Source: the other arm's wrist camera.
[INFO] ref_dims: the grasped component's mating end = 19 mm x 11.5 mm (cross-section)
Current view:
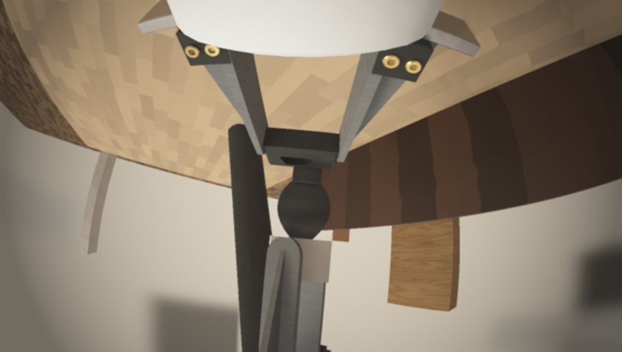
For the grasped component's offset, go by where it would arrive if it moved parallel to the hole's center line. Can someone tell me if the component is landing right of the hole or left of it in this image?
It's landing right of it.
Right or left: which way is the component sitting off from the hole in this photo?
right
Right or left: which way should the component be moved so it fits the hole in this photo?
left
